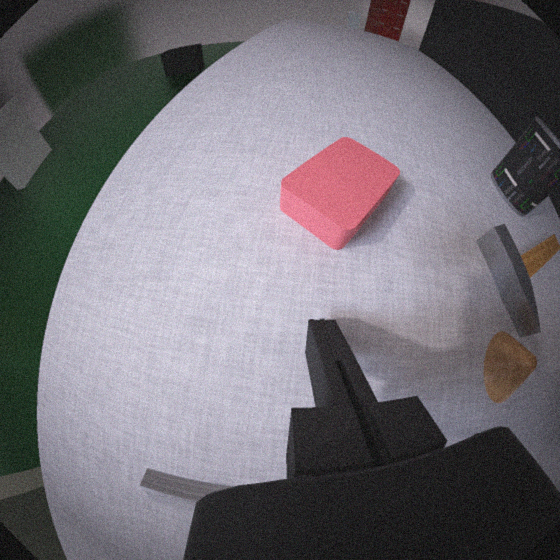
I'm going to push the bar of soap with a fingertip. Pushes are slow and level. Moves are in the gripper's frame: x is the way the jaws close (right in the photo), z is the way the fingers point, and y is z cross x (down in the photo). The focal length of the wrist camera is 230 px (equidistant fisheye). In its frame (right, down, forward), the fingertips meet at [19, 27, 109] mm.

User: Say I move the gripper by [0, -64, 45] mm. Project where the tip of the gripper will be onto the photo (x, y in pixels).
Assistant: [314, 205]

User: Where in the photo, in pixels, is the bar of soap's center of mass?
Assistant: [343, 185]

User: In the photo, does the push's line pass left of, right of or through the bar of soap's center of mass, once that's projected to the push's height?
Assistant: Left of it

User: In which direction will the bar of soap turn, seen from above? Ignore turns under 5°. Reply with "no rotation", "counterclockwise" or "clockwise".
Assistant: clockwise

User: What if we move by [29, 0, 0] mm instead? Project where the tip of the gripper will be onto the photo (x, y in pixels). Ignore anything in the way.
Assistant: [373, 335]

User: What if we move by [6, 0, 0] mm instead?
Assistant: [330, 336]

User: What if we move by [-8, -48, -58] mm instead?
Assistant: [353, 256]
